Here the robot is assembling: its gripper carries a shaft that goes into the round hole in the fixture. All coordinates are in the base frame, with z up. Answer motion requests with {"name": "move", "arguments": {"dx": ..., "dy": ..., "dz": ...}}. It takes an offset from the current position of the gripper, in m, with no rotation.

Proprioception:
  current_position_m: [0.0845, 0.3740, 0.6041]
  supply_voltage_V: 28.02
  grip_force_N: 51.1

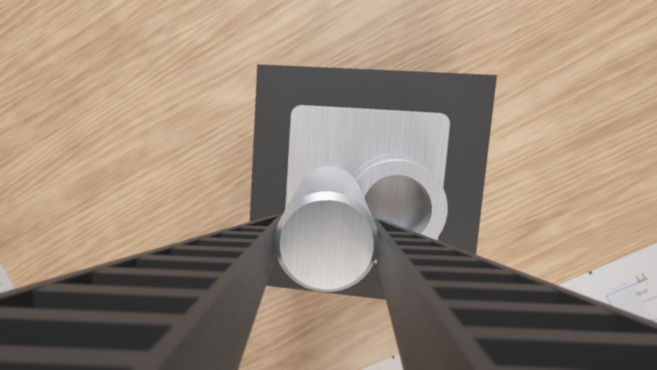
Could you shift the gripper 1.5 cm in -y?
{"name": "move", "arguments": {"dx": 0.0000, "dy": -0.0150, "dz": 0.0000}}
